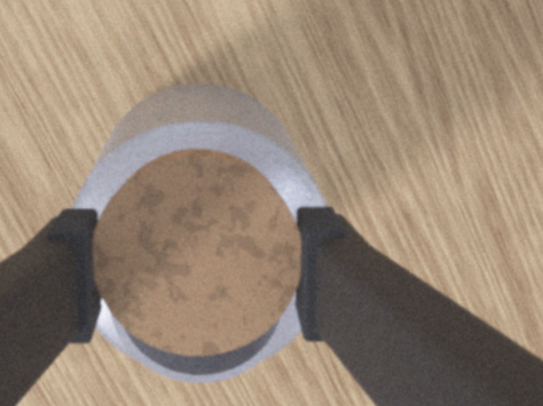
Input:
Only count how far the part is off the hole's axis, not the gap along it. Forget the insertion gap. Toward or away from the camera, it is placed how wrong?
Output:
Too much toward the camera
